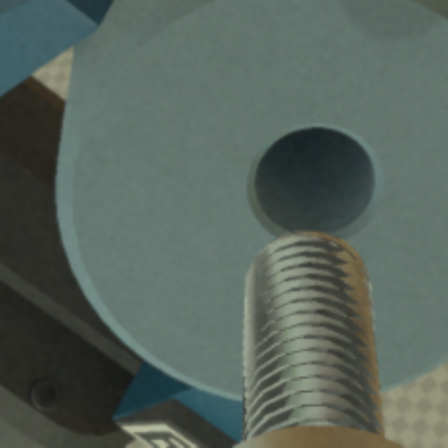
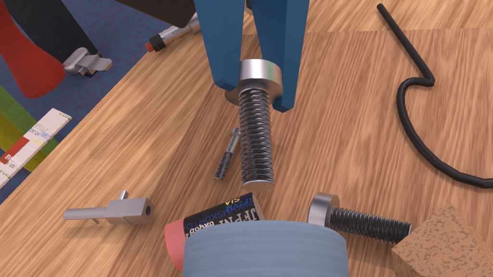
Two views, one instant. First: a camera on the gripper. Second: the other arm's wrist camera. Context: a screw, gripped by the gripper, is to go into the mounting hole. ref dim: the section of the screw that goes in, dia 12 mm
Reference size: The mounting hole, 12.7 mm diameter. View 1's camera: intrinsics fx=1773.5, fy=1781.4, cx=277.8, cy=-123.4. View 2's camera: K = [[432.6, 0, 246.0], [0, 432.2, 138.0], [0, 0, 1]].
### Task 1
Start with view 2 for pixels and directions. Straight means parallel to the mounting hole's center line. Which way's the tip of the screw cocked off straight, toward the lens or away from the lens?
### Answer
Away

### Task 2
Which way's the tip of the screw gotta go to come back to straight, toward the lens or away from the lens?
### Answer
Toward

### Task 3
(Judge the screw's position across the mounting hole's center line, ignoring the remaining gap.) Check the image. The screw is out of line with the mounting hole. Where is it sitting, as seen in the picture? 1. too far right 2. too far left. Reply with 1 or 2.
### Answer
2

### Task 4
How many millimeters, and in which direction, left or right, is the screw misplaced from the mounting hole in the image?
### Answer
1.5 mm, left

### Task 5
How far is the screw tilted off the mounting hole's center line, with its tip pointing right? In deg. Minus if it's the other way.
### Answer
1.9

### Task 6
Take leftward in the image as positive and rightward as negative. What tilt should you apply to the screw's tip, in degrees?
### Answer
1.9°

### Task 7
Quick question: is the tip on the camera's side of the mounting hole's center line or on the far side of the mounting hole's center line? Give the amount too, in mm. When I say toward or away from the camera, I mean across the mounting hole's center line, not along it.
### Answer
1.4 mm to the camera's side

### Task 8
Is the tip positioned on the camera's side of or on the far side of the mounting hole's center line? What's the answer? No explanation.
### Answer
camera's side
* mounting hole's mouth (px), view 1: (315, 185)
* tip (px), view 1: (307, 282)
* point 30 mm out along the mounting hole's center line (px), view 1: (340, 347)
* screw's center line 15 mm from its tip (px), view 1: (311, 375)
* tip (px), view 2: (258, 187)
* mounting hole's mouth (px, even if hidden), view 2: (263, 241)
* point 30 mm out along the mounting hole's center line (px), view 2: (262, 159)
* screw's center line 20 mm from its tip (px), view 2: (255, 135)
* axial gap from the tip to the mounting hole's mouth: 18.8 mm
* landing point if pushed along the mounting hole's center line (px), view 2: (258, 240)
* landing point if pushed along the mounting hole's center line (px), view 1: (295, 187)

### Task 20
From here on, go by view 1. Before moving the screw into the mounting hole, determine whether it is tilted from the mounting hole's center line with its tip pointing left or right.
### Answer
right

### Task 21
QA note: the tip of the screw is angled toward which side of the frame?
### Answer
Right
